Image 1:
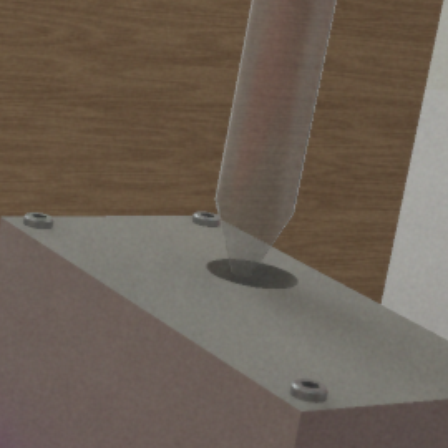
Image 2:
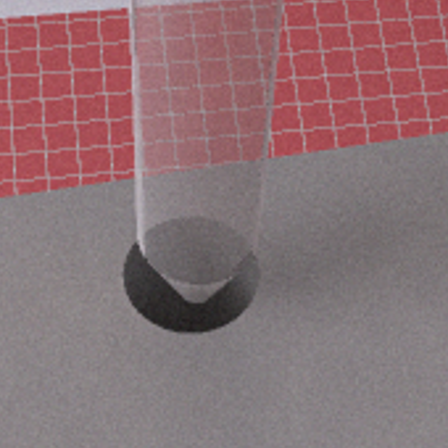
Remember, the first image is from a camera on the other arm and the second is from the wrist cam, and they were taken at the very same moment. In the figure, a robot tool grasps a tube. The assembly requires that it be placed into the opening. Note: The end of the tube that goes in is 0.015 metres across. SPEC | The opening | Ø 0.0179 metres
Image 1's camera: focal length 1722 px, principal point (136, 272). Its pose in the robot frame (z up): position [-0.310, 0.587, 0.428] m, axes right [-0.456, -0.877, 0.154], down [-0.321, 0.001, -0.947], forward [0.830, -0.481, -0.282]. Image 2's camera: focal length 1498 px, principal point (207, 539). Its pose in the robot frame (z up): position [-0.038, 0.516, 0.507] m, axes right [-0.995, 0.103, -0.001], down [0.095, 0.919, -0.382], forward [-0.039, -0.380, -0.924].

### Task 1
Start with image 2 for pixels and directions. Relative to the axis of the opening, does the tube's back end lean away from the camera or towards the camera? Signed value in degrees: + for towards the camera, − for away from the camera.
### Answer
0

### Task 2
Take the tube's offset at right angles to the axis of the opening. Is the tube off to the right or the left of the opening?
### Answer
It's off to the right.

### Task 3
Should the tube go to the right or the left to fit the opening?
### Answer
It should go to the left.

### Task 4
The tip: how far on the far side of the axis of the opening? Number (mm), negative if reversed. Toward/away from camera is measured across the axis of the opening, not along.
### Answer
-2.7

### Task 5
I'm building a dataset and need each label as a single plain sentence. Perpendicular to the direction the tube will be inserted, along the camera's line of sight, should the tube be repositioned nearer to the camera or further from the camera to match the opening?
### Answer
It should be repositioned further from the camera.

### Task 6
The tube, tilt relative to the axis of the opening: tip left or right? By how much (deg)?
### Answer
Left, 1 degree
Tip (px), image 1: (241, 273)
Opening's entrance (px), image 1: (252, 273)
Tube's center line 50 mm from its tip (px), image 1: (291, 14)
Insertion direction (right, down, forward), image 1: [-0.15, 0.95, 0.28]
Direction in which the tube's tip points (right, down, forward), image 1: [-0.16, 0.94, 0.30]
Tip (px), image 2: (196, 291)
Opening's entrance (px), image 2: (191, 274)
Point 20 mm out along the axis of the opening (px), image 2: (189, 182)
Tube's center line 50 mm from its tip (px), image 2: (205, 21)
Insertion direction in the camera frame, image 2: [0.00, 0.38, 0.92]
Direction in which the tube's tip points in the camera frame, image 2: [-0.03, 0.38, 0.92]
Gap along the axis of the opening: 0.2 mm
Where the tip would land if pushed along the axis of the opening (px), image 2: (196, 291)
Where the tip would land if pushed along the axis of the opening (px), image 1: (241, 274)
